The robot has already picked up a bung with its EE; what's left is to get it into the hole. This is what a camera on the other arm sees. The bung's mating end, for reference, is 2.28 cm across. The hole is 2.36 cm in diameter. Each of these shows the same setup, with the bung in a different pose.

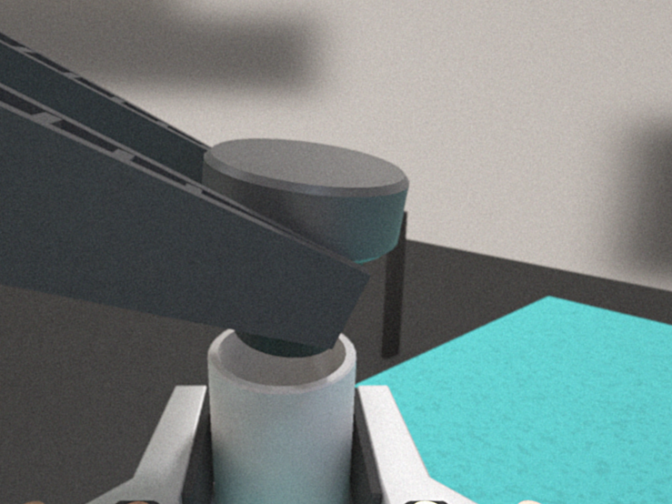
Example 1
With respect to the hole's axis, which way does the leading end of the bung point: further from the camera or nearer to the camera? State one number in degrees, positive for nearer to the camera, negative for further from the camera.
-3
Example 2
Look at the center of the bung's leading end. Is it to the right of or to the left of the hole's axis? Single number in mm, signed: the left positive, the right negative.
-0.4

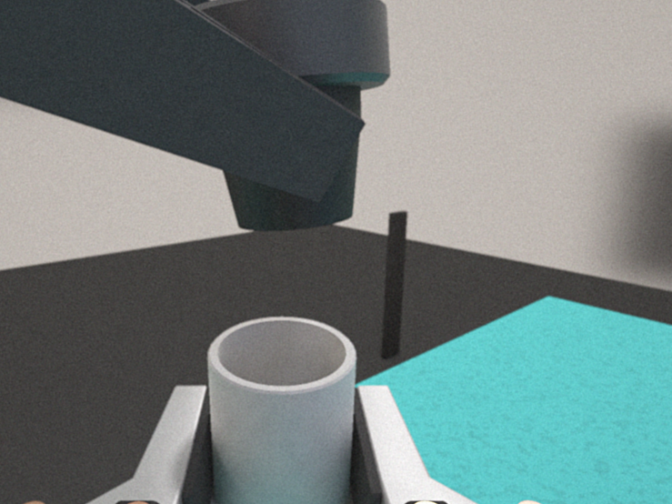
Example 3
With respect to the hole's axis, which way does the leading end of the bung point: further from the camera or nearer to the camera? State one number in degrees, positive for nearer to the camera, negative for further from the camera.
7
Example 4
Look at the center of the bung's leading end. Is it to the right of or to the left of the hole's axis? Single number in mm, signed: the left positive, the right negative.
-2.2
